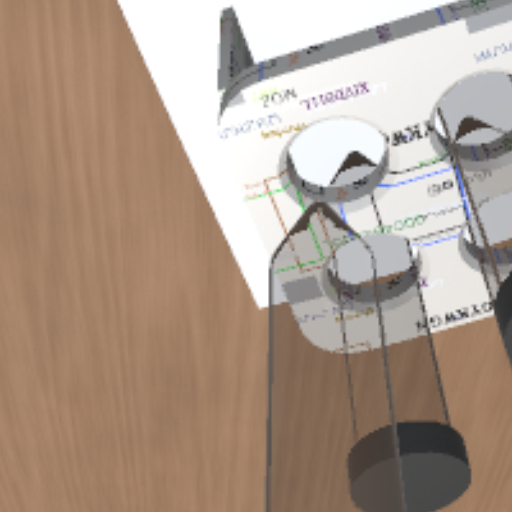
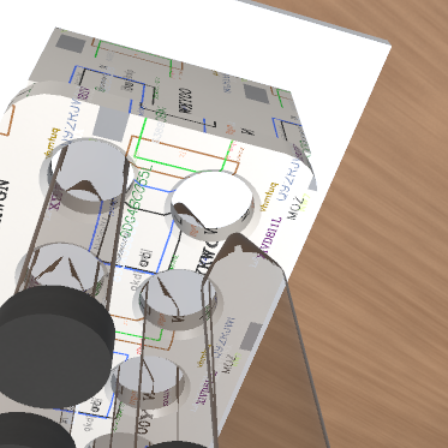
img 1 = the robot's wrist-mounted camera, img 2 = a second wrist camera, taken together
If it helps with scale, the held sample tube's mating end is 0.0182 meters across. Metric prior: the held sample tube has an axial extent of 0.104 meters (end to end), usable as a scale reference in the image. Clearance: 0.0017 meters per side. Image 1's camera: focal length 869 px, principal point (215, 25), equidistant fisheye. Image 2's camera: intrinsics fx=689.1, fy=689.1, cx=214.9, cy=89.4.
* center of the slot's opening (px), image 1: (338, 167)
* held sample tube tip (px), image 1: (318, 211)
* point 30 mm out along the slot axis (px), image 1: (354, 264)
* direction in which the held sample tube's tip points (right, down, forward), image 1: [0.06, -0.42, 0.90]
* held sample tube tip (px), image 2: (236, 240)
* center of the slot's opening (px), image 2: (212, 211)
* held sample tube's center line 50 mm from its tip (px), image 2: (267, 423)
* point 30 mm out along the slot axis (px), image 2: (218, 291)
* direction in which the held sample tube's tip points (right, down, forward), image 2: [-0.08, -0.40, 0.91]
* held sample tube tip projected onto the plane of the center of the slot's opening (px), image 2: (231, 199)
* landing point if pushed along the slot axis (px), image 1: (312, 160)
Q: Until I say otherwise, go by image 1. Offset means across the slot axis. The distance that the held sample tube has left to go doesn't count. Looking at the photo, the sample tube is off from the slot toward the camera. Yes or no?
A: Yes
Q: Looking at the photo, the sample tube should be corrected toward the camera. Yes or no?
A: No
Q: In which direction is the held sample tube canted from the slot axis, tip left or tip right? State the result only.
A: right
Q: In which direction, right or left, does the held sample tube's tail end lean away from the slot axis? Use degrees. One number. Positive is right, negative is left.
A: -1.6
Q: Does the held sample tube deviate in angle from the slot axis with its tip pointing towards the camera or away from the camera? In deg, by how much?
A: away, 1.5 degrees
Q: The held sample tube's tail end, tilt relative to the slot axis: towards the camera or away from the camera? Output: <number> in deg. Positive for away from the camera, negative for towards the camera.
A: -1.5
